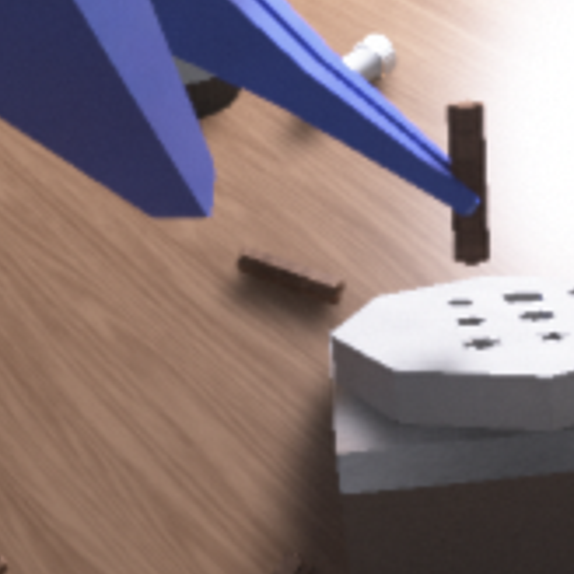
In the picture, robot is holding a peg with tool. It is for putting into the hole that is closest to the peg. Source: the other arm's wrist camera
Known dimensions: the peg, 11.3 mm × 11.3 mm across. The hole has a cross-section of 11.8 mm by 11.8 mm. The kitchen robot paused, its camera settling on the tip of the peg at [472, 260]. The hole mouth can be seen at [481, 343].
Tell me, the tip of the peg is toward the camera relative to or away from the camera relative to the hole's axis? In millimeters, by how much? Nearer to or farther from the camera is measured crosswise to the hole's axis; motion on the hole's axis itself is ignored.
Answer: Hard to tell from this view: probably between 11 mm toward and 5 mm away. I'd look again from closer, or from another side.
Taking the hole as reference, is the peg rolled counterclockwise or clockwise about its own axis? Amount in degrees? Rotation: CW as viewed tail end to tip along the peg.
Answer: Hard to tell from this view: somewhere between 31° clockwise and 14° counterclockwise. I'd look again from closer, or from another side.
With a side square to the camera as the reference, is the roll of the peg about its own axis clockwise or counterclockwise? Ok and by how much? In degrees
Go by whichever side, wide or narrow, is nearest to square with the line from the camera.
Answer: Unclear from this view: somewhere between 29° clockwise and 16° counterclockwise. I'd look again from closer, or from another side.
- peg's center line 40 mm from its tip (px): [466, 134]
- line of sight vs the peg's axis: 72°
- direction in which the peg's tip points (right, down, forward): [0.05, 0.92, 0.39]
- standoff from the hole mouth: 27 mm
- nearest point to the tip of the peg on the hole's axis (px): [477, 259]
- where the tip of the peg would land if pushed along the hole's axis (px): [476, 343]
